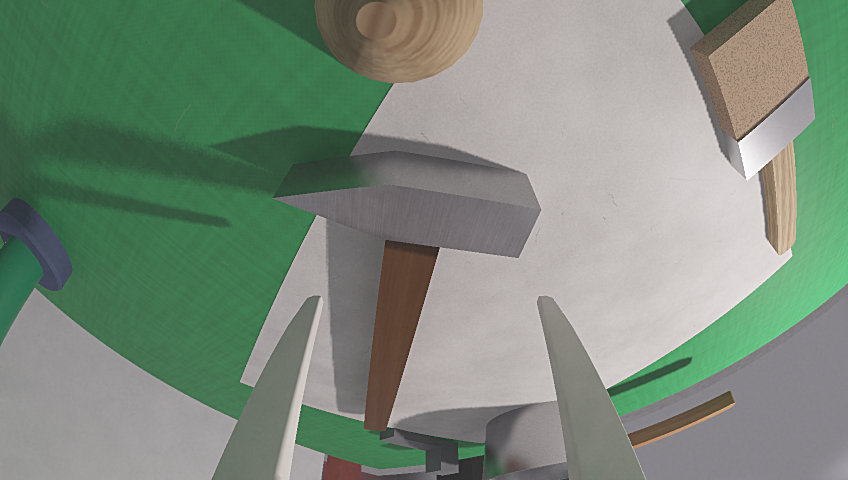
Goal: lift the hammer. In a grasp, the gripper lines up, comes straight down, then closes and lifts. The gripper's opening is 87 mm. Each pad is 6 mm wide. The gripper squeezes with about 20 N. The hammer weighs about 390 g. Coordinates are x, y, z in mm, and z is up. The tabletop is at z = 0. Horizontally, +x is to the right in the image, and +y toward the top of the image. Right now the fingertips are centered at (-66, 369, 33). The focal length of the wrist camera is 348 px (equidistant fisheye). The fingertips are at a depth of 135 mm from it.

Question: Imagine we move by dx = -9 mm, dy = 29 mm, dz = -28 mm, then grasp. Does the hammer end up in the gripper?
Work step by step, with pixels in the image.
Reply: Open fingertips: (302, 200) and (515, 199)
Their height above the table: 5 mm
Way in: a finger hits the hammer at (534, 223).
Answer: No.
